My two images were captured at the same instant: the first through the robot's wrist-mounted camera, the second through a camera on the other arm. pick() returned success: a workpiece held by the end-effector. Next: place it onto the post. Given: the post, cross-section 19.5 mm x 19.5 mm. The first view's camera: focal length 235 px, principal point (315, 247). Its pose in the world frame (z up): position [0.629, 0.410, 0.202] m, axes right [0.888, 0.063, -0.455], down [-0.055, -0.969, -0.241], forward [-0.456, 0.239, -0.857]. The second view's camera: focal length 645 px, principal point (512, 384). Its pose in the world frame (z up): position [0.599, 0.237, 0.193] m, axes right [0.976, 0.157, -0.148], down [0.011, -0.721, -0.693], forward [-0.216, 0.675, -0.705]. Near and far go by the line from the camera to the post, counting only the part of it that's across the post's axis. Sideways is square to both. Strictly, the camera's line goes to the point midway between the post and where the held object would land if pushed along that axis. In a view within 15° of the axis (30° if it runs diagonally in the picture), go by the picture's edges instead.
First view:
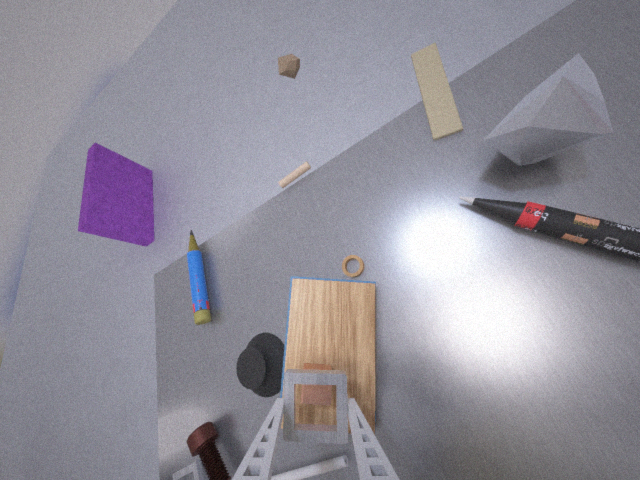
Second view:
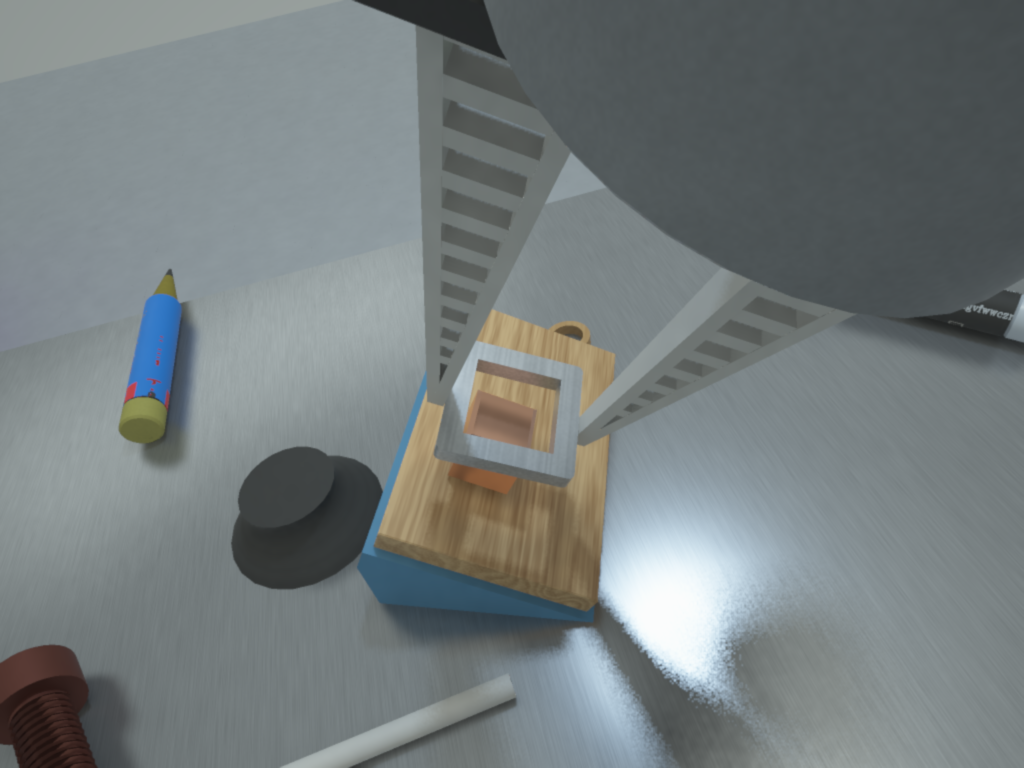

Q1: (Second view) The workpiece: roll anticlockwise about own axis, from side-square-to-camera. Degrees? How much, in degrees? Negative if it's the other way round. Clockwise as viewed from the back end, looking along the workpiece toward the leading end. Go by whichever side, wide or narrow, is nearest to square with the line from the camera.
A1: +13
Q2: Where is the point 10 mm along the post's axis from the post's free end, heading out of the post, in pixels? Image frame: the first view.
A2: (316, 394)
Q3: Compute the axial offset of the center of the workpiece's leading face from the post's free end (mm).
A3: 8.7 mm
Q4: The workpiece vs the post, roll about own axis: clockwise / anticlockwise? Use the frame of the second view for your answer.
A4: Anticlockwise
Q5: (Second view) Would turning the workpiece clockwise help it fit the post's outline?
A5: Yes.
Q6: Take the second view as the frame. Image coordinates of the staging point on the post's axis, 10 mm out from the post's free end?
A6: (514, 401)
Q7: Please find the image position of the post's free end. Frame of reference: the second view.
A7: (503, 420)
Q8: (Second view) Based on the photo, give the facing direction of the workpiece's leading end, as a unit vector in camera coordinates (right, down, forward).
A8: [-0.23, 0.54, 0.81]
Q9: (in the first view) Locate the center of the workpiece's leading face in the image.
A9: (315, 402)
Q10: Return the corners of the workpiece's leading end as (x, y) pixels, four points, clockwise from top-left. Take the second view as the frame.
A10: (457, 348), (577, 378), (567, 489), (431, 458)
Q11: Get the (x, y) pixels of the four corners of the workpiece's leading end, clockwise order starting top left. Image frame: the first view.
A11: (285, 368), (346, 370), (347, 437), (285, 434)
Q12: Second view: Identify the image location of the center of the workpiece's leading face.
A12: (509, 415)
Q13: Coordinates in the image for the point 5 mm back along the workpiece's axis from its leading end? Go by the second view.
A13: (513, 406)
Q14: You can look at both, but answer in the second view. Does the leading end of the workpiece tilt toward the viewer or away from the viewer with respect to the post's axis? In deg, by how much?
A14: Away, 7°
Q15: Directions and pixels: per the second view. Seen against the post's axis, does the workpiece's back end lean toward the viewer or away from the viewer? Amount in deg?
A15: Toward, 7°
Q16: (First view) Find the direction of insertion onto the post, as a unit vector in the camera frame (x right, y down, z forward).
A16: [0.00, 0.24, 0.97]
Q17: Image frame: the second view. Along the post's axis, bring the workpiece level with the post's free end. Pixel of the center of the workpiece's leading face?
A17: (500, 433)
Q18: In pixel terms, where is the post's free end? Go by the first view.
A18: (316, 388)
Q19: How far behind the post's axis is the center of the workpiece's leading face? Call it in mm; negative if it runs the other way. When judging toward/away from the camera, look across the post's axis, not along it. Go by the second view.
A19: -4.7
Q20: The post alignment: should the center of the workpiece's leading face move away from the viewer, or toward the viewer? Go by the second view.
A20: Away
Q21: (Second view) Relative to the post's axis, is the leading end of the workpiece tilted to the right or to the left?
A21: Right
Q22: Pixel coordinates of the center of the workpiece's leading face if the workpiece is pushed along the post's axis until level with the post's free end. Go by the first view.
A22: (315, 396)
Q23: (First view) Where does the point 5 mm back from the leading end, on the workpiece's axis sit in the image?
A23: (315, 406)
